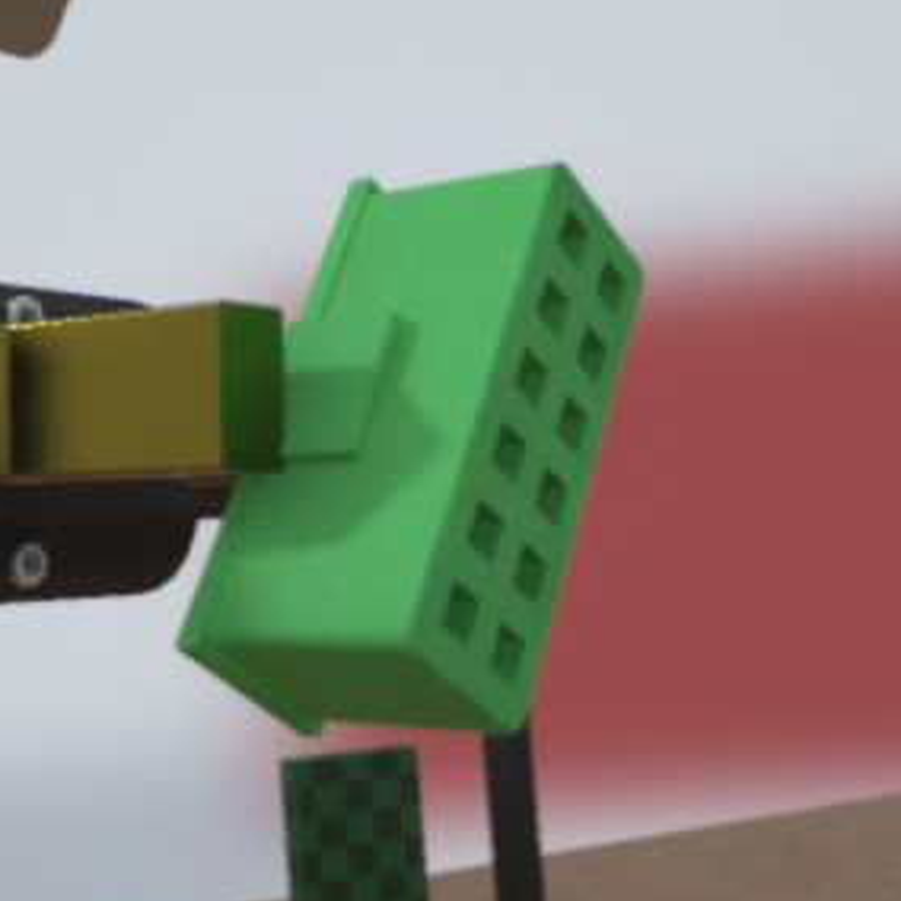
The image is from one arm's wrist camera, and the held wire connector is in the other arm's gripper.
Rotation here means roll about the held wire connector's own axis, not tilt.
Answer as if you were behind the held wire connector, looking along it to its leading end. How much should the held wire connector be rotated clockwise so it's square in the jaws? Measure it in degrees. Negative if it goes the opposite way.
30

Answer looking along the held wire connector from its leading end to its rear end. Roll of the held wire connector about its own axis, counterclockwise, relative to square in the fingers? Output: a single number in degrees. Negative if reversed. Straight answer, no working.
-30

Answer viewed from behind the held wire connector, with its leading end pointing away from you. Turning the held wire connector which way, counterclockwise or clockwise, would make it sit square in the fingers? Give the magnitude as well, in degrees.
Clockwise, 30 degrees

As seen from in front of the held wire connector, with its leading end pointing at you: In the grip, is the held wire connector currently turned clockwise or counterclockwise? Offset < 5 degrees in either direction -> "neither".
Clockwise
